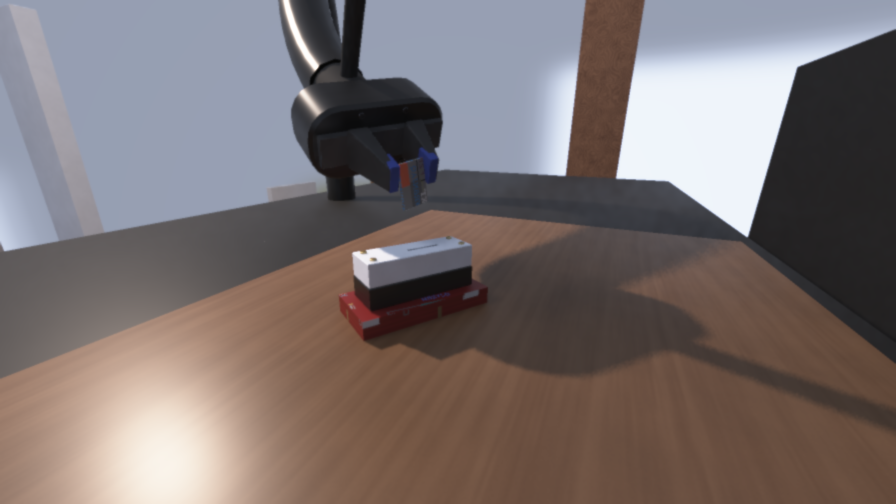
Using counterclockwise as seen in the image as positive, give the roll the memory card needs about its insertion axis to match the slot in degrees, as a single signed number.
-18
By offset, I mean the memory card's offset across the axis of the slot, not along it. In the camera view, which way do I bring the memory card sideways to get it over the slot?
To the right
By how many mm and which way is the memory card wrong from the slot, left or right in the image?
5.1 mm left
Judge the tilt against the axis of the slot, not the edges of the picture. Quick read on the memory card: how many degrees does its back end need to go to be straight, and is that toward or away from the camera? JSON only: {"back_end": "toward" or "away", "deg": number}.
{"back_end": "away", "deg": 8}
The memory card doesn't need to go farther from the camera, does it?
No, it doesn't.
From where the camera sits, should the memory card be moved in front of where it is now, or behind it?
in front
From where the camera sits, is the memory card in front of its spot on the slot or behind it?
behind
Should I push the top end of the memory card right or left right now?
Right
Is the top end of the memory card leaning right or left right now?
Left
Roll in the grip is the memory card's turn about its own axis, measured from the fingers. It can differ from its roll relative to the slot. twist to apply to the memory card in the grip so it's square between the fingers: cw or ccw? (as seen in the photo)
cw
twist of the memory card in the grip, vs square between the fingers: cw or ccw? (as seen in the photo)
ccw
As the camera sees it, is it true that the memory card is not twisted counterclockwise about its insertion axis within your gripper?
No
